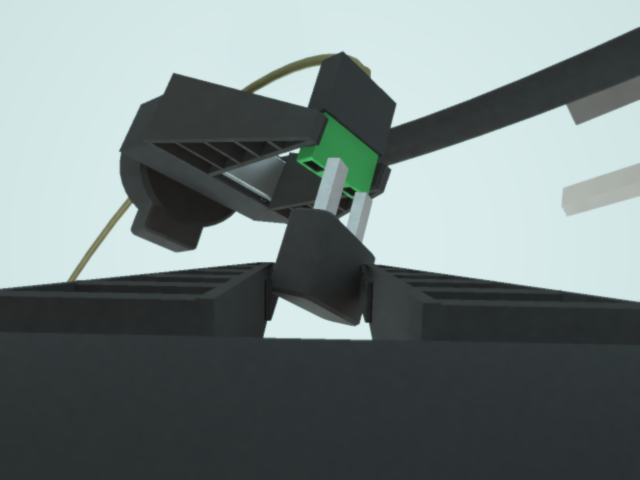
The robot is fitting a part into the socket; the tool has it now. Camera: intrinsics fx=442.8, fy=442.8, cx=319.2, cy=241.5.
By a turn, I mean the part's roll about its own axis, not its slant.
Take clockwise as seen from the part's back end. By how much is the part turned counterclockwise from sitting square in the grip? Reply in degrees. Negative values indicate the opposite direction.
26.8
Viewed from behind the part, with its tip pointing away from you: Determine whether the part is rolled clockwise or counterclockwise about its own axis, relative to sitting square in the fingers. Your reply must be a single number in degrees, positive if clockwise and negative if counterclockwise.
-26.8
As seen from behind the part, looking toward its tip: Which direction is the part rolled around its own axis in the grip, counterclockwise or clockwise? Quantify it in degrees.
counterclockwise, 26.8°
